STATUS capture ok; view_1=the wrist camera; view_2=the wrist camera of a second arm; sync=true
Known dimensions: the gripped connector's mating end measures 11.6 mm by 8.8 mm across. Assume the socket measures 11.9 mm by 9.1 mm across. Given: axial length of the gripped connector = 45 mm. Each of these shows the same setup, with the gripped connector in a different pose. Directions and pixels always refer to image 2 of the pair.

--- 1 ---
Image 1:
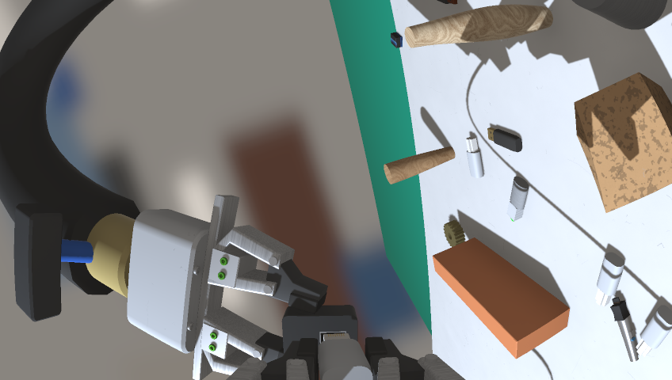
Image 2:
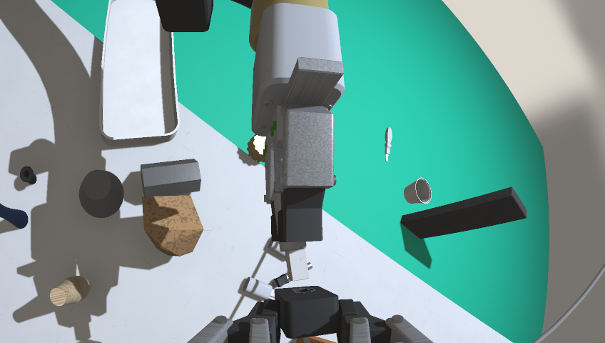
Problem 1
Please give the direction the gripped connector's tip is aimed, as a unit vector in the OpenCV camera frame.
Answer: [0.14, 0.95, -0.27]

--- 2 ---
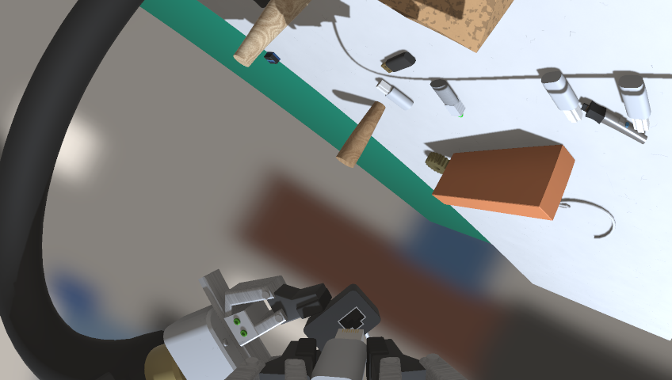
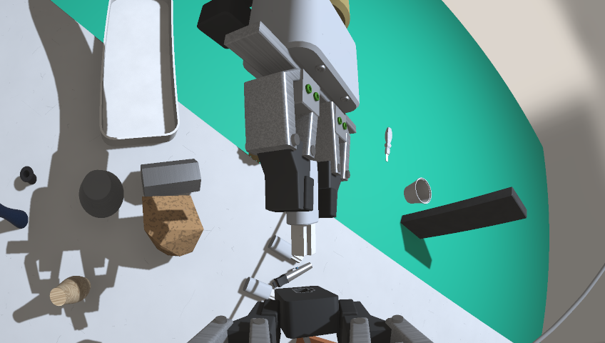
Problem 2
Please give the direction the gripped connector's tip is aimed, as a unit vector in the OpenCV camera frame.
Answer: [0.01, 1.00, -0.06]

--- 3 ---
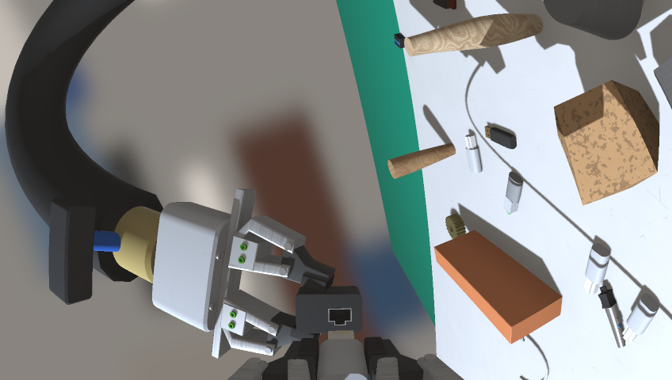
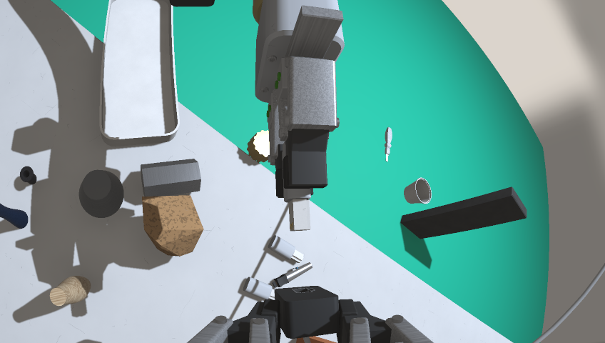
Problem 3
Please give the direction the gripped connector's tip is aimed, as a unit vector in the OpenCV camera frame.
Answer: [0.05, 0.97, -0.22]

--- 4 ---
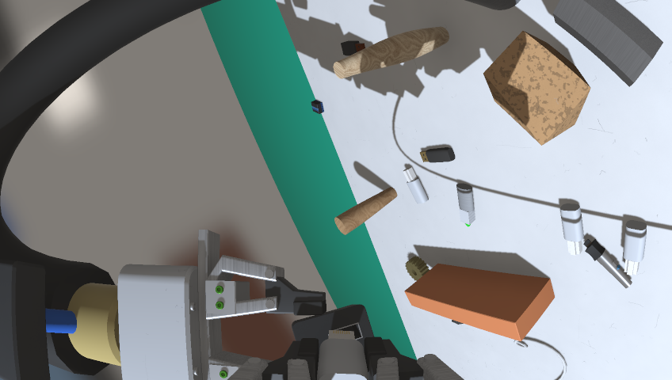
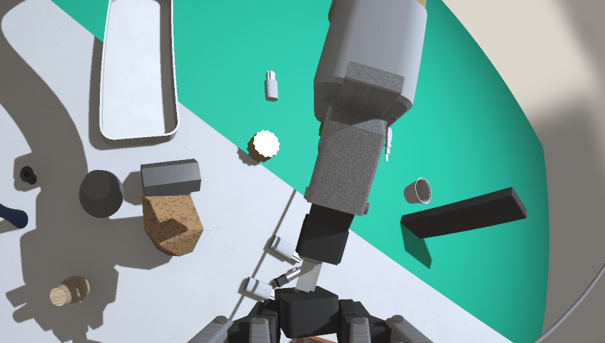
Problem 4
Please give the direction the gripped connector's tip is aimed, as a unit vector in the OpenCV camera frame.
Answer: [-0.26, 0.96, -0.05]

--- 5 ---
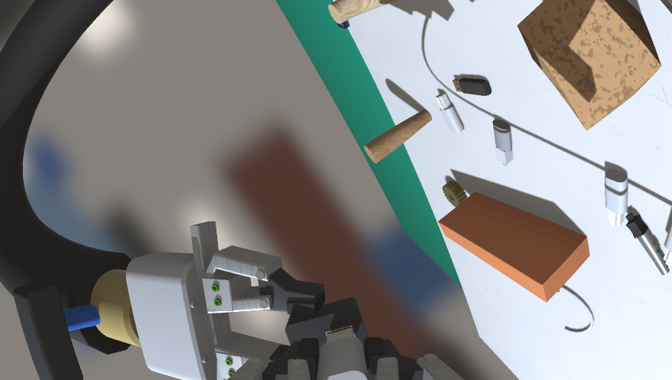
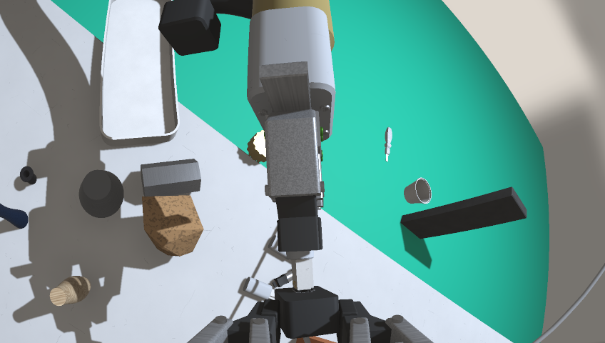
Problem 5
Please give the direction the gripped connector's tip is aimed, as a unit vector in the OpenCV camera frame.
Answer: [0.06, 0.97, -0.22]
